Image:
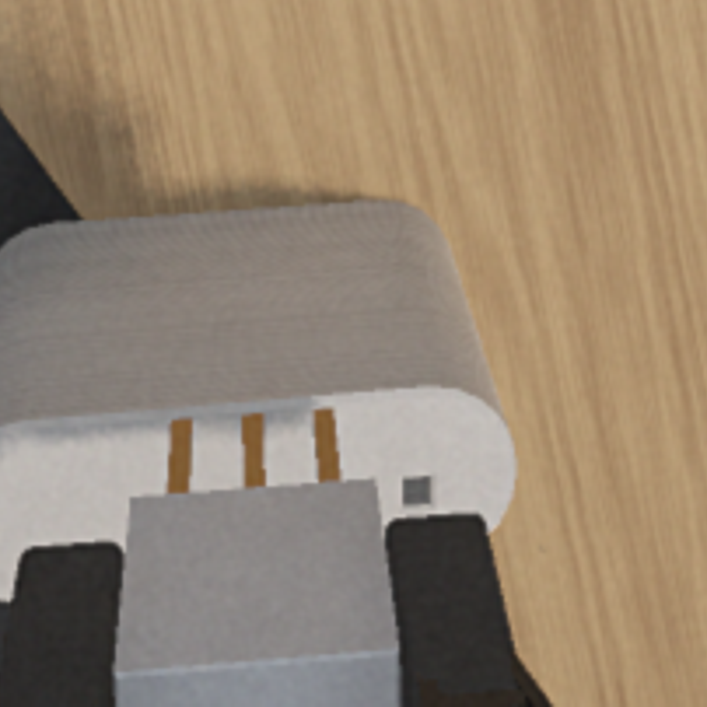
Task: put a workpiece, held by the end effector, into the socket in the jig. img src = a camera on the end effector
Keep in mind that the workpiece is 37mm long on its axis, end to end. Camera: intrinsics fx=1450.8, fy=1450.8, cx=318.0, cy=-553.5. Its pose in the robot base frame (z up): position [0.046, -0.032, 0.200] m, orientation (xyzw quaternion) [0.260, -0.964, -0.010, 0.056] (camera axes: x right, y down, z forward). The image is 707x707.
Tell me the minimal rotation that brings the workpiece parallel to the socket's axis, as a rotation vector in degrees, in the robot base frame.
[-1, -3, 0]
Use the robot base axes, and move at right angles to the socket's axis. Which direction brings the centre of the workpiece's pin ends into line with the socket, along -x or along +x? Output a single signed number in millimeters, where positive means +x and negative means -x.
-16.0
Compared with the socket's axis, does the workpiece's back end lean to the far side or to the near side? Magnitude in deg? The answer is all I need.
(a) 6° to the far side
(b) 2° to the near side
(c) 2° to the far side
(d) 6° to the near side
b
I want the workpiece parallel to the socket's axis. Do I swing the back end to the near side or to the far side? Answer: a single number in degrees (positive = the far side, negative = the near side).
2
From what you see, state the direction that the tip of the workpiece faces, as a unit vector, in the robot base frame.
[-0.06, 0.01, -1.00]
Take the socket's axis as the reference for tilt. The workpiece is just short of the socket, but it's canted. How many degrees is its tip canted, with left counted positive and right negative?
-2°
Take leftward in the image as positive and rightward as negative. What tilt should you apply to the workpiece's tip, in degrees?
2°
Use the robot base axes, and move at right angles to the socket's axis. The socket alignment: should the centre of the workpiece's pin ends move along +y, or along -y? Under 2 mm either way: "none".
+y
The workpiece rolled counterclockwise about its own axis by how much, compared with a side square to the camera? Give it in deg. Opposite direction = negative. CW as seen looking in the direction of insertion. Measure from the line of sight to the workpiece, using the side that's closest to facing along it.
1
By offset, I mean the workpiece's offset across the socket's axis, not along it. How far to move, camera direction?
13.6 mm away from the camera.
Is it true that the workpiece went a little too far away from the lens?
No
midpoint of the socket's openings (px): [348, 500]
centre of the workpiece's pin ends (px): [253, 424]
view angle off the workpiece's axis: 35°
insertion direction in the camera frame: [-0.10, -0.05, 0.99]
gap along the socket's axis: 3.1 mm
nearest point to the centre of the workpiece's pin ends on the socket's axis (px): [352, 521]
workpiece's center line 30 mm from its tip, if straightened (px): [271, 657]
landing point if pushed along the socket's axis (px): [251, 405]
